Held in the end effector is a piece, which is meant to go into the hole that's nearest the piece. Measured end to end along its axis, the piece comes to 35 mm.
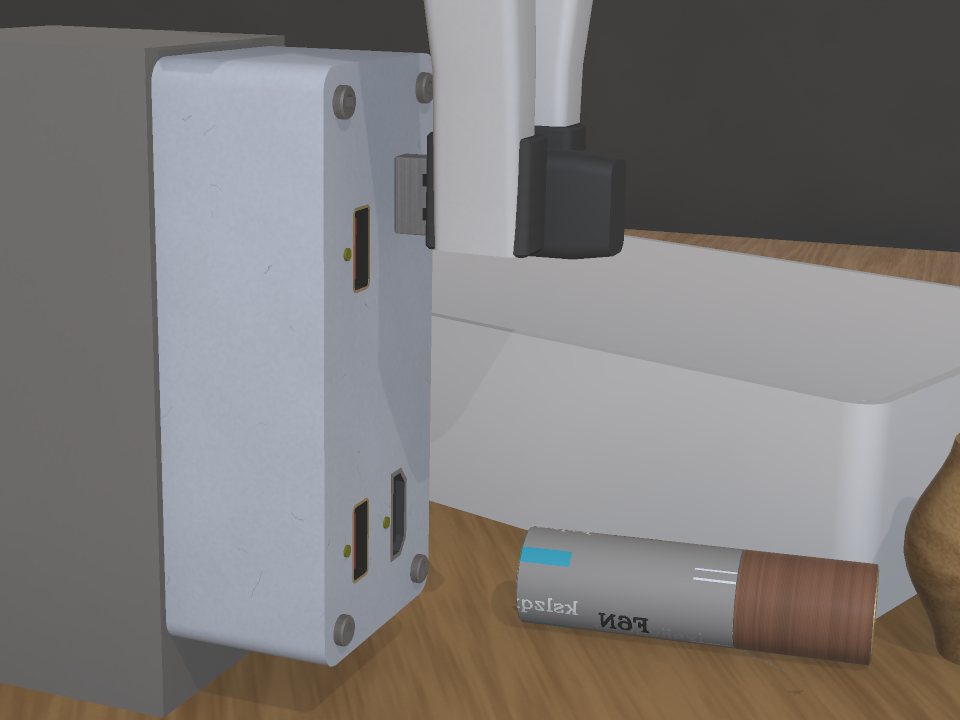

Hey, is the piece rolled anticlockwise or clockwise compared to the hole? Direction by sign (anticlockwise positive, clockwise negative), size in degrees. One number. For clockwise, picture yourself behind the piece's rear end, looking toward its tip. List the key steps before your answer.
Across its tip, its midline runs from (399, 154) to (399, 231)
Matched to the hole, that would run from (399, 154) to (399, 231)
So it's rolled about 0°
So: 0

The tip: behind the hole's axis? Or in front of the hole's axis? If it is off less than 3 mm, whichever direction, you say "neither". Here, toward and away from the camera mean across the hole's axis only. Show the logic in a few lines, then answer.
Tip at (399, 193), hole at (361, 248)
Gap along the axis ≈ 4.8 mm
Pushed straight in, it lands at (371, 191)
Its miss has a component of 5.5 px away from the viewer
Scale that way ≈ 2.73 px/mm
Offset = 5.5 / 2.73 = 2.0 mm
So: neither

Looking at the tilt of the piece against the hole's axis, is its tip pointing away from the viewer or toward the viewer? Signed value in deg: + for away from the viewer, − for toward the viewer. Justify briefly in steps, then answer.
If it were straight, the piece would be seen about 66° from end-on
It's seen about 67° from end-on
Its rear end leans 67 - 66 = 1° away from the viewer, so its tip points toward the viewer
So: -1

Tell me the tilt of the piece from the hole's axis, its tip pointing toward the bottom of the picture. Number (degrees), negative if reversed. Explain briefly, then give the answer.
Tip at (399, 193)
30 mm back along its center line: (583, 205)
If it were straight, that would be at (582, 208)
The difference has a component of 2.7 px toward the top of the picture
At about 6.72 px/mm, that's 2.7 / 6.72 = 0.4 mm
Its rear end leans asin(0.4 / 30) = 1° that way, so its tip points toward the bottom of the picture
So: 1

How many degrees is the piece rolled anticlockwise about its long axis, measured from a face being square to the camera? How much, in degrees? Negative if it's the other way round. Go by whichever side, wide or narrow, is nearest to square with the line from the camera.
9

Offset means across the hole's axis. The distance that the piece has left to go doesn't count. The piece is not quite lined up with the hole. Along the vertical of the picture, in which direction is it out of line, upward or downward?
Upward

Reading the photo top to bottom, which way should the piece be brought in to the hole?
Toward the bottom

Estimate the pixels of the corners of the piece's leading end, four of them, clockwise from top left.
(393, 156), (405, 153), (405, 229), (394, 233)

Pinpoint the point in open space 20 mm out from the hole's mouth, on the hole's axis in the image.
(480, 260)

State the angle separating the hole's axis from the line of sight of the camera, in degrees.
65°

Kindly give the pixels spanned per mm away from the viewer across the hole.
2.8

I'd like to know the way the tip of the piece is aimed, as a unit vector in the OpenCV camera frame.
[-0.93, -0.09, 0.34]

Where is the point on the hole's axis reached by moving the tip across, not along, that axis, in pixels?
(389, 251)
